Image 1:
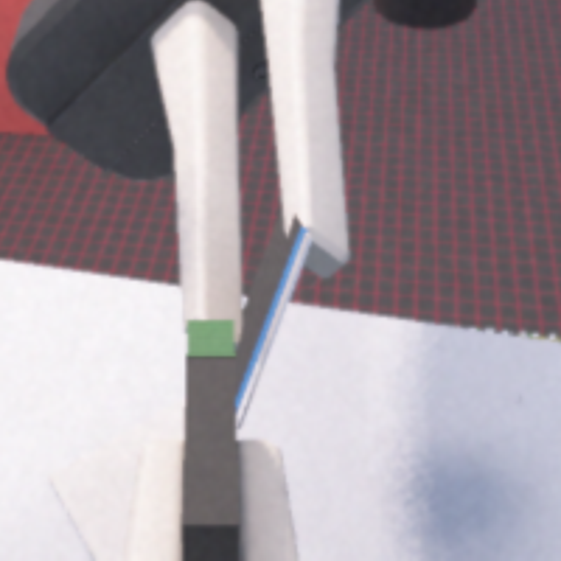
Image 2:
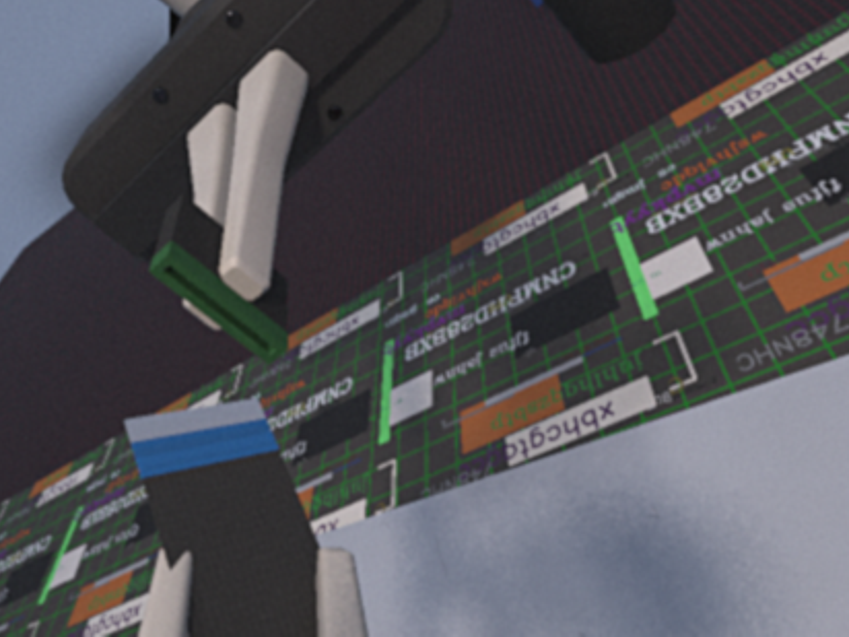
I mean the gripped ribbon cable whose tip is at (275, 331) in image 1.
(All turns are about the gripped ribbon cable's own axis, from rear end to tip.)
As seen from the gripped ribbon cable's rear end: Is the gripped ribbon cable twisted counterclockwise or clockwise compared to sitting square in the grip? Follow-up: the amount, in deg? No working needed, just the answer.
25° clockwise
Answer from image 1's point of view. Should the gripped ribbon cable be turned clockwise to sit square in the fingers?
yes
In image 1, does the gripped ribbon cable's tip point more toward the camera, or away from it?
toward
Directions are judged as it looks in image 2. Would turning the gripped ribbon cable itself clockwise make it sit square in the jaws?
no
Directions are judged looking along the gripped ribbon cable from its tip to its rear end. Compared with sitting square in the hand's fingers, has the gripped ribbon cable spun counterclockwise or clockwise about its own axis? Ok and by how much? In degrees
25° counterclockwise
